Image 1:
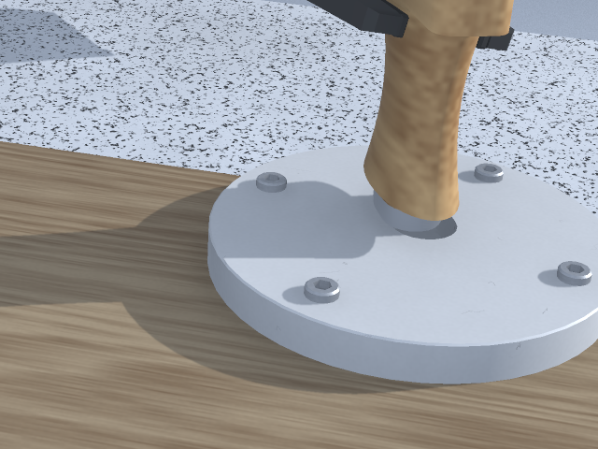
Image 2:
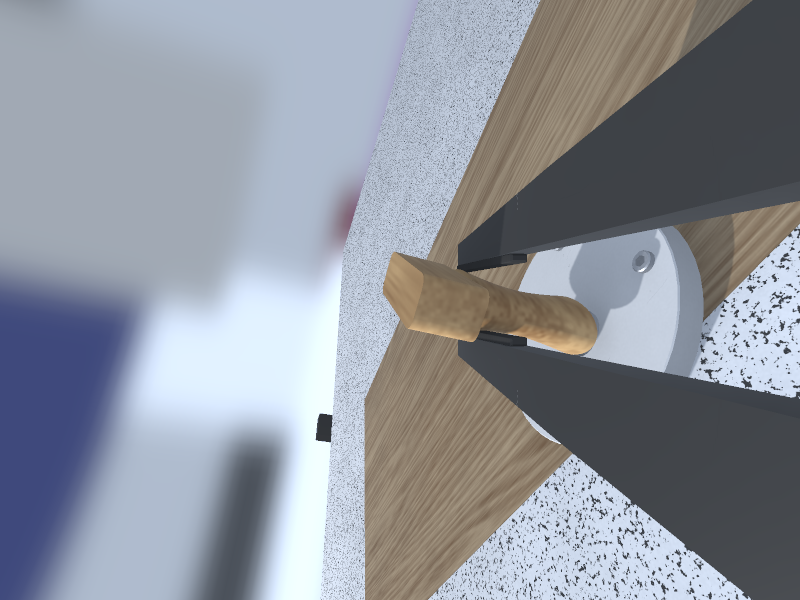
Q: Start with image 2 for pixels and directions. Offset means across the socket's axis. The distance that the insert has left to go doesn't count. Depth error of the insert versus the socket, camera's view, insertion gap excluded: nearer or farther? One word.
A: nearer

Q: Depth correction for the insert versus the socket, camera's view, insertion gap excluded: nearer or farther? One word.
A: farther

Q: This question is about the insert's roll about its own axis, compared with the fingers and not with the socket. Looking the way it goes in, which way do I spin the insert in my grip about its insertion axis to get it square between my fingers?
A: Counterclockwise

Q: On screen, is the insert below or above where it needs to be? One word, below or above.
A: above

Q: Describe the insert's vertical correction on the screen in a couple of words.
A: Move it down

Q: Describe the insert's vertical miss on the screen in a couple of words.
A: Too far up
